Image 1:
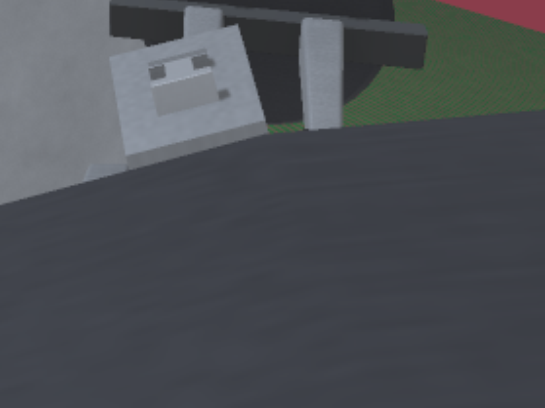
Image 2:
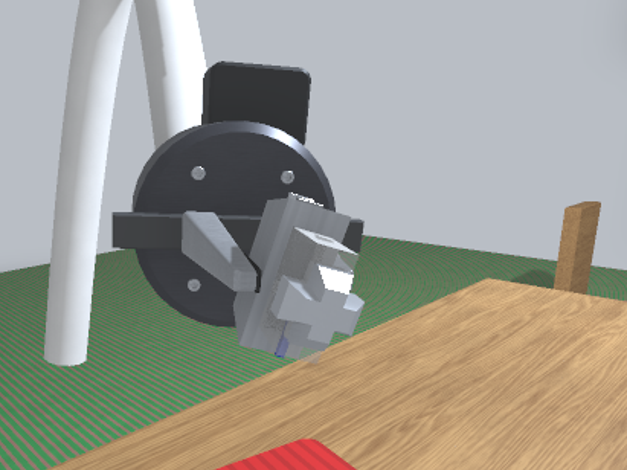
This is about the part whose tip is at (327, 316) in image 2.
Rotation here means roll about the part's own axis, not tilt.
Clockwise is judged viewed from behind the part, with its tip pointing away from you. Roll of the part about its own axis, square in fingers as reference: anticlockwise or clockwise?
Anticlockwise
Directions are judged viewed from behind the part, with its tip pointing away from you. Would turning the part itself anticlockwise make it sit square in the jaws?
No
